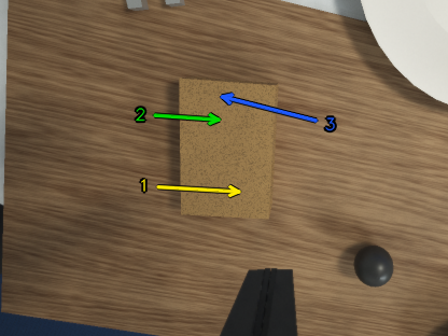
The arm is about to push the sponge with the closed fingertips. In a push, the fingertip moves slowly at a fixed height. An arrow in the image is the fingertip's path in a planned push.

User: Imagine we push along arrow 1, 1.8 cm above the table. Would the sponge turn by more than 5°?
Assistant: Yes
